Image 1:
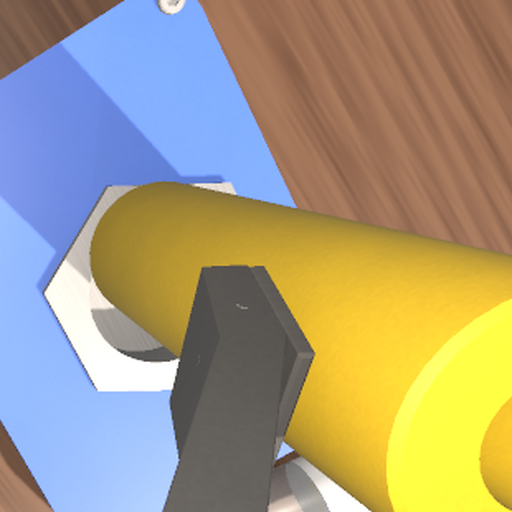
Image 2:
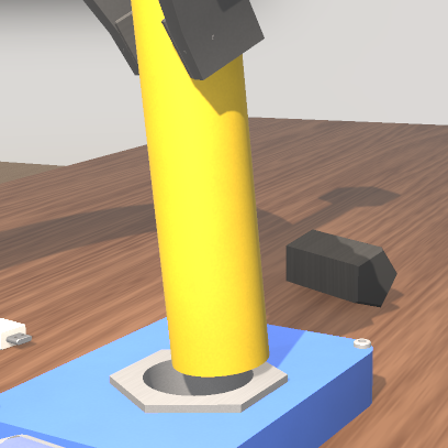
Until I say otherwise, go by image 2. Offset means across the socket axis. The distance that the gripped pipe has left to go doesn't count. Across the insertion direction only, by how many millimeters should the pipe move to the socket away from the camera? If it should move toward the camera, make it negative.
-7 mm

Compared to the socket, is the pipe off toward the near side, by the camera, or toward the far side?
Toward the far side, 7 mm.

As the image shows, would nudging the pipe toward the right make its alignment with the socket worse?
Yes

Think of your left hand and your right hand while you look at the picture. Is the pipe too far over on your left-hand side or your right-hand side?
It's too far over on the right-hand side.

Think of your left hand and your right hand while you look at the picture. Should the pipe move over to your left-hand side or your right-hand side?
It should move over to the left-hand side.

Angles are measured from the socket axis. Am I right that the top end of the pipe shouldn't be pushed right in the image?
No

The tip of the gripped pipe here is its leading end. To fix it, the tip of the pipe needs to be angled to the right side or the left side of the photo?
It needs to be angled to the left side.

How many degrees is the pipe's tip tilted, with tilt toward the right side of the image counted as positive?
4°
